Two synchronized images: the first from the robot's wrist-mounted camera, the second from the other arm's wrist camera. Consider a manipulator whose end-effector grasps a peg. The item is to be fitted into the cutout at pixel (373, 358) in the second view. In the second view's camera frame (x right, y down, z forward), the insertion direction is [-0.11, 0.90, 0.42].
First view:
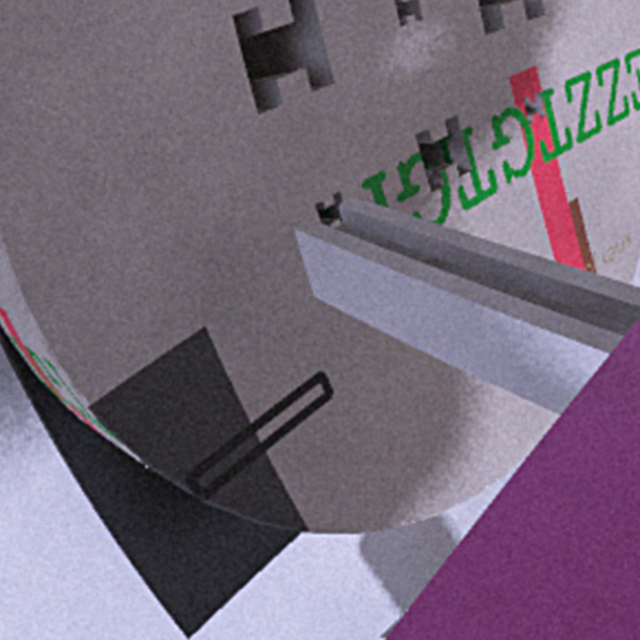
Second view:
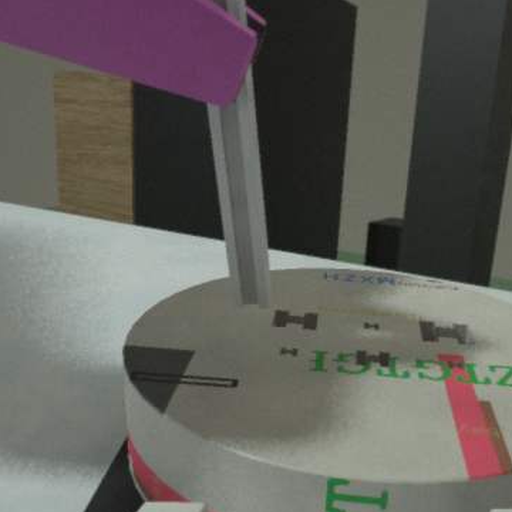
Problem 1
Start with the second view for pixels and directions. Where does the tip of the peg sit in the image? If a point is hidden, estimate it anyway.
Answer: [253, 300]

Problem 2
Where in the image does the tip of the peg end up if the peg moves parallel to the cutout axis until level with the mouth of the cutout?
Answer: [251, 348]

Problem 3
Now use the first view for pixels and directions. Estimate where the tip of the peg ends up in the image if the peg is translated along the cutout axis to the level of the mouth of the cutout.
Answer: [276, 242]

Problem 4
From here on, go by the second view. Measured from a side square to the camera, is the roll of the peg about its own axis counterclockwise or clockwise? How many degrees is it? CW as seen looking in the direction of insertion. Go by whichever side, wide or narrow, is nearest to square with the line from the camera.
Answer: clockwise, 10 deg

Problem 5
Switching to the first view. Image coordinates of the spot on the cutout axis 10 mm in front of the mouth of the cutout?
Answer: [495, 150]

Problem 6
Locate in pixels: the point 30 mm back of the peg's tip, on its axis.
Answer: [534, 327]

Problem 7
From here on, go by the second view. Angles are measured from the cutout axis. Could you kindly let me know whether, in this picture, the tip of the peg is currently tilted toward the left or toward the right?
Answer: The tip is tilted toward the right.

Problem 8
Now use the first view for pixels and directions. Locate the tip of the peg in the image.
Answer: [333, 246]

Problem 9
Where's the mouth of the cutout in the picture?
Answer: [444, 153]

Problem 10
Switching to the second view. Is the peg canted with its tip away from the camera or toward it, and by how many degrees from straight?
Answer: Tip away from the camera, 8°

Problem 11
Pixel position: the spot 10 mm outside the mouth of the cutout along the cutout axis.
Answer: [377, 320]
